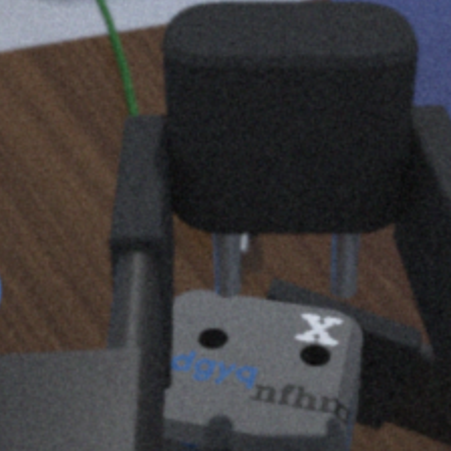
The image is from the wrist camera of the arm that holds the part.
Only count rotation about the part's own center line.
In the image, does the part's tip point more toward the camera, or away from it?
away

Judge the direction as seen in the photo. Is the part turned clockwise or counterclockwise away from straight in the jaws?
clockwise
